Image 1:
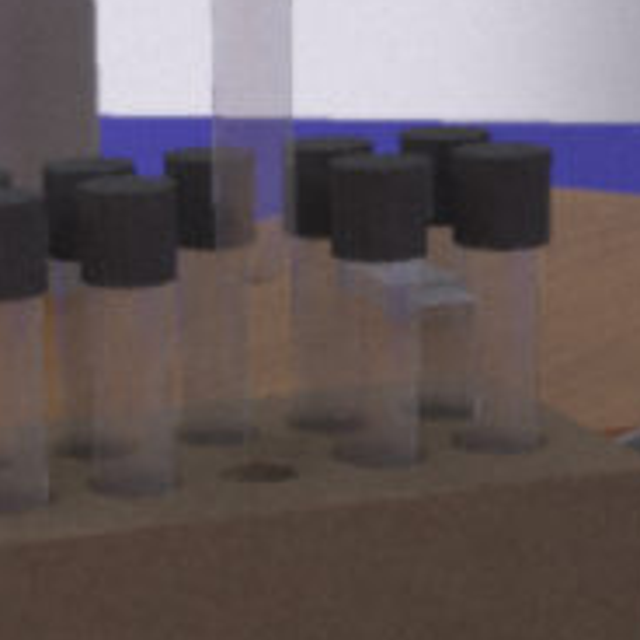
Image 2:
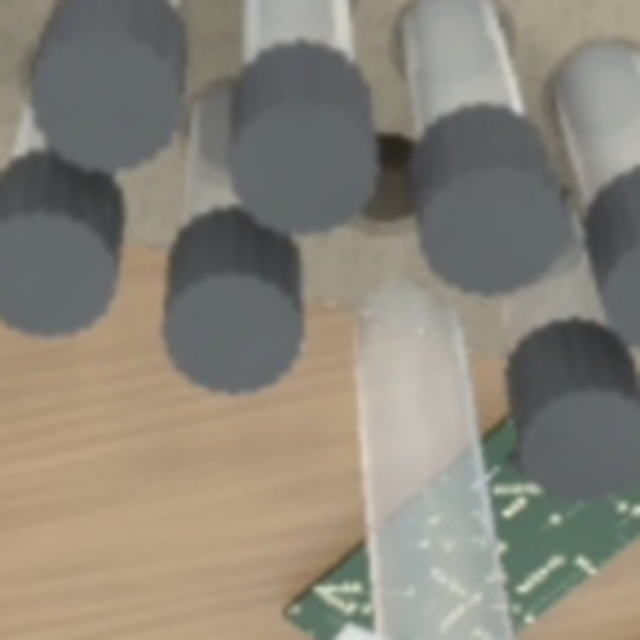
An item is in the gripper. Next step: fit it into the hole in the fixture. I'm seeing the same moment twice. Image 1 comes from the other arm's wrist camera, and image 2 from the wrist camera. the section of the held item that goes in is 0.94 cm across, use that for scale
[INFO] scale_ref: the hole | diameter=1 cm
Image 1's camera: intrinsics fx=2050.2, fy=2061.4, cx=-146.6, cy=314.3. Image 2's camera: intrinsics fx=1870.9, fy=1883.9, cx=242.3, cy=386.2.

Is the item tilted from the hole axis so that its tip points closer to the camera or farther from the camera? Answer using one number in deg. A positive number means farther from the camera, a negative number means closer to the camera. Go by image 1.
0.0
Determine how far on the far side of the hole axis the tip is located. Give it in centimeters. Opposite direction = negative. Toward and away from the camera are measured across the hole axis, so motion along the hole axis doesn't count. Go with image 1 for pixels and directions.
0.00
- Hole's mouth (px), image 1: (258,467)
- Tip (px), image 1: (255,282)
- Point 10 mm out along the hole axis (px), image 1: (257,390)
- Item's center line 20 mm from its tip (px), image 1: (252,119)
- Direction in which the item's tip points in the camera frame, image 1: [0.06, 0.97, 0.23]
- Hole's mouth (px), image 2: (388,183)
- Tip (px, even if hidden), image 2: (403,306)
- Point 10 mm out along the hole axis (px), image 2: (394,232)
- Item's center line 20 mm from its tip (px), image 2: (418,436)
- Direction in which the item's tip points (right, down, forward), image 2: [0.01, -0.56, 0.83]
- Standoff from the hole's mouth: 2.36 cm
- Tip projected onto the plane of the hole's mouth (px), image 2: (387,183)
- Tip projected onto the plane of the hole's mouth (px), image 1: (258,467)
